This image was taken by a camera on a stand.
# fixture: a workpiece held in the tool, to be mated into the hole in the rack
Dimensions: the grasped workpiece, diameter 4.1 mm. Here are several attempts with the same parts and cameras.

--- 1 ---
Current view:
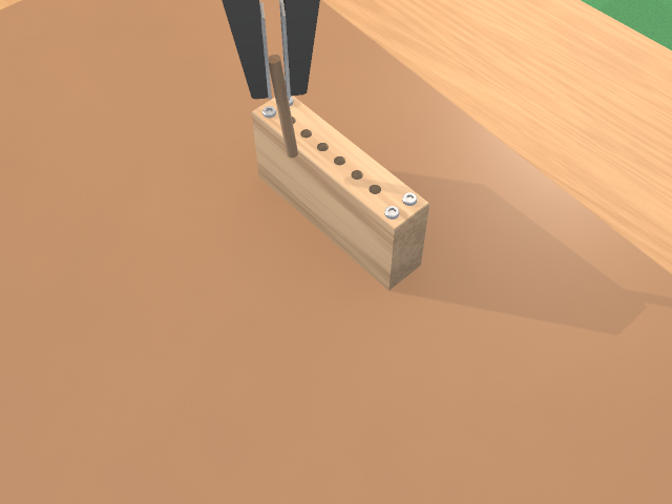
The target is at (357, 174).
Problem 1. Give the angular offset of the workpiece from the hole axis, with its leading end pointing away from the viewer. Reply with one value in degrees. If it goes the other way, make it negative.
0.2
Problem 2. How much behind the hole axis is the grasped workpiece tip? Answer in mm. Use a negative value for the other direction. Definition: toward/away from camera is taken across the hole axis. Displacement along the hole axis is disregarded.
2.2
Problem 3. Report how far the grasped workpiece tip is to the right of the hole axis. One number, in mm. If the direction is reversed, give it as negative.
-22.5
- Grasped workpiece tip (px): (292, 153)
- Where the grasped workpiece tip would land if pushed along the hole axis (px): (293, 171)

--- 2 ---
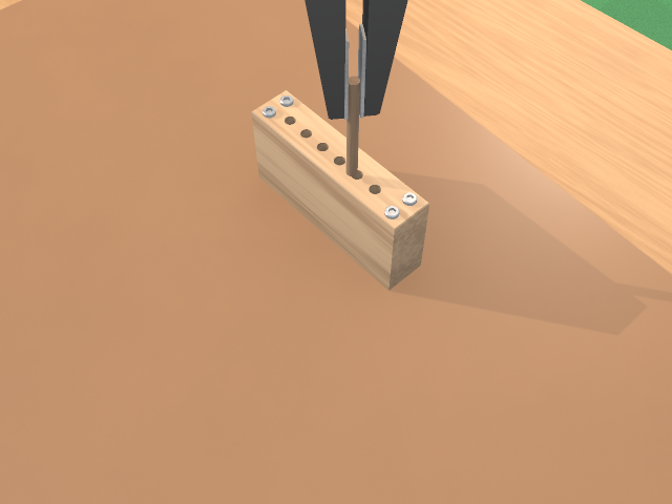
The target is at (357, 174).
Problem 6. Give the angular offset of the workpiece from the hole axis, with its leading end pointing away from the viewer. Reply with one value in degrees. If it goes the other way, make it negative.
0.0
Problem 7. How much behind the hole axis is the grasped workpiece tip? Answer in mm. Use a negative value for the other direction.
-1.0
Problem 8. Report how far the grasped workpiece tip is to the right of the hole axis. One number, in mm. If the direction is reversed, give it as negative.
-1.9
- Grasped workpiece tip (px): (351, 172)
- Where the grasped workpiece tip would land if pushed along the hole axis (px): (351, 177)

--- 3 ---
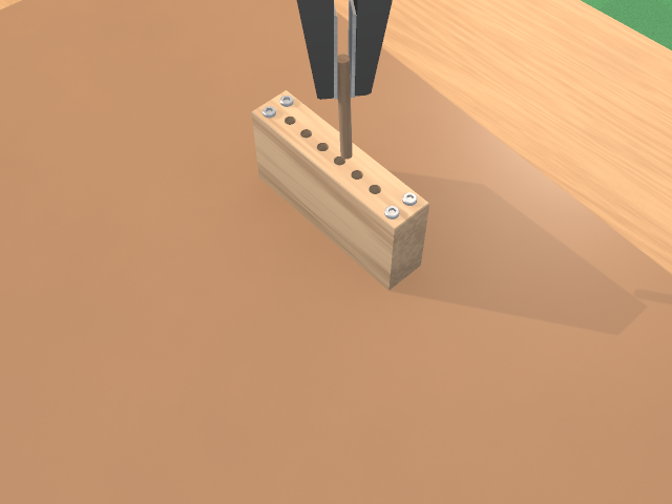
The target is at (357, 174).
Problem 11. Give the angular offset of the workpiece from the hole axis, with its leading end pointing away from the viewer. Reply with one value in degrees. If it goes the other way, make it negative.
0.4
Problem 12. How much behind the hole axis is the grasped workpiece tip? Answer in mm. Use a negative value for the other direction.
-1.6
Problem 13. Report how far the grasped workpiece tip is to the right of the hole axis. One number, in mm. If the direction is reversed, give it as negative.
-3.8
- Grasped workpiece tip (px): (346, 154)
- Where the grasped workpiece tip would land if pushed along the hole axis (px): (346, 178)

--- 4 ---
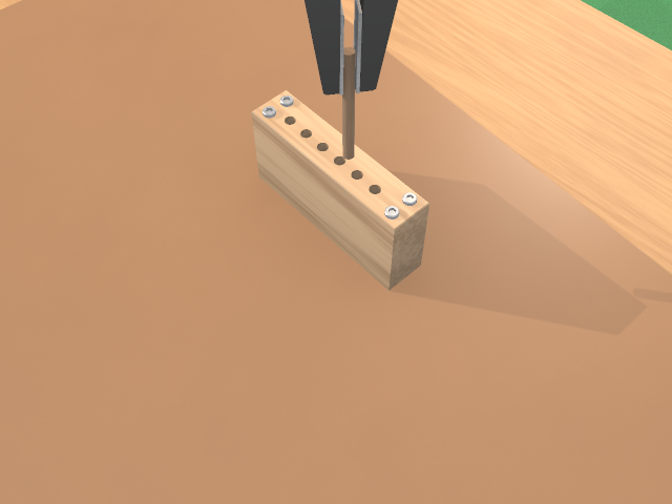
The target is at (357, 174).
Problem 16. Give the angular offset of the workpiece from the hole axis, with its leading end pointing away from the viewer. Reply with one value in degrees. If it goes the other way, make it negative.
-4.9
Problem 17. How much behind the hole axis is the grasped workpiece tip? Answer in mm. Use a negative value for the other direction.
-1.5
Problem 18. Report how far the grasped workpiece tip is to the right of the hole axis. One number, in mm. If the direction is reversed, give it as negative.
-3.1
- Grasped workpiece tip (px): (348, 155)
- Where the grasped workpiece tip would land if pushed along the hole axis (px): (348, 177)

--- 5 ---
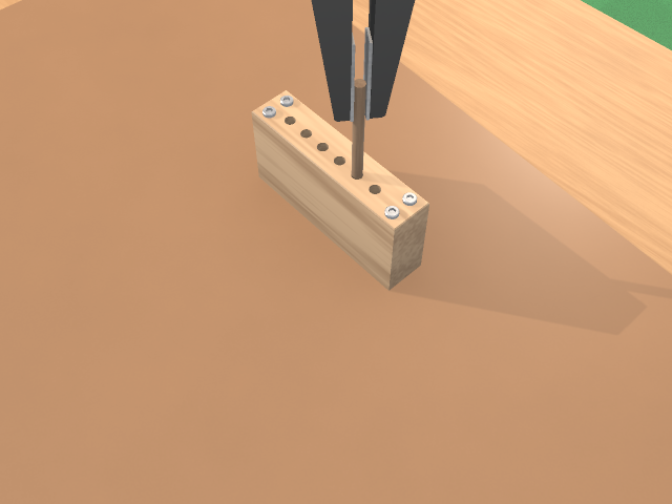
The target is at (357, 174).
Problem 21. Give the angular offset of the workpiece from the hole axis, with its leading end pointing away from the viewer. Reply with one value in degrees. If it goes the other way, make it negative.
0.0
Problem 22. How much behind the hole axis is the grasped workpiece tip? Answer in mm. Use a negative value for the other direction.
0.0
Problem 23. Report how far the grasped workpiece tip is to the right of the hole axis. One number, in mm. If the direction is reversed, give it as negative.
0.0
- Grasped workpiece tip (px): (357, 173)
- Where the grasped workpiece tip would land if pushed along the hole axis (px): (357, 174)

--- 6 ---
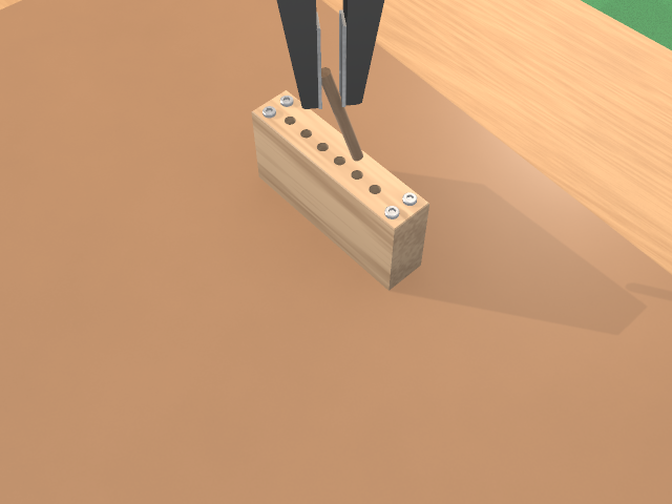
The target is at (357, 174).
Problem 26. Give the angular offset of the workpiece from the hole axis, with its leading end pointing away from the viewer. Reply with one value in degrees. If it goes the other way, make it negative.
5.3
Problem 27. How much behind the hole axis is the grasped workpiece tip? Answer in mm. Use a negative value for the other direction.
0.0
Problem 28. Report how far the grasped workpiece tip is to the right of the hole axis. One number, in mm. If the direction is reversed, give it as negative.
0.0
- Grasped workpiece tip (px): (357, 156)
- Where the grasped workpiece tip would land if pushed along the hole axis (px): (357, 174)

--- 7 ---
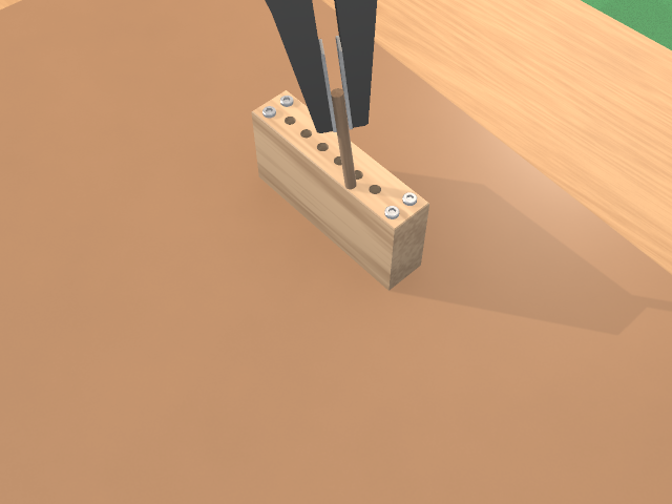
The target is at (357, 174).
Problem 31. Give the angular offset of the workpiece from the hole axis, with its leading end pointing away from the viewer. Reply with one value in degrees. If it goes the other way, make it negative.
-1.6
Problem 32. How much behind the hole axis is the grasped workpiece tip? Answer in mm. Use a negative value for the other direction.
-5.1
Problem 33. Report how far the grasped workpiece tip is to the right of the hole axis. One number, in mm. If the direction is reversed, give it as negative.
-2.1
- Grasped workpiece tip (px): (350, 185)
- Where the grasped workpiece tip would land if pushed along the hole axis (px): (350, 185)

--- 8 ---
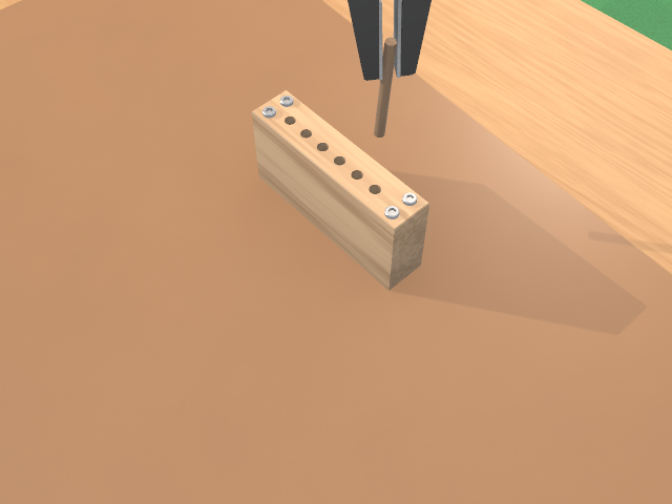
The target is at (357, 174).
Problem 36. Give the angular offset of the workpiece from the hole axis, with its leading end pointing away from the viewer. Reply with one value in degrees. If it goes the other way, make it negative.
-0.3
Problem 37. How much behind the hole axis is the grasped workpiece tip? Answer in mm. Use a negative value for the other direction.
19.3
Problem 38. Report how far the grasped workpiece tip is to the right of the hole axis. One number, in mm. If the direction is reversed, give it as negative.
7.3
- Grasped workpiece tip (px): (379, 133)
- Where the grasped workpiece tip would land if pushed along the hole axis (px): (379, 135)
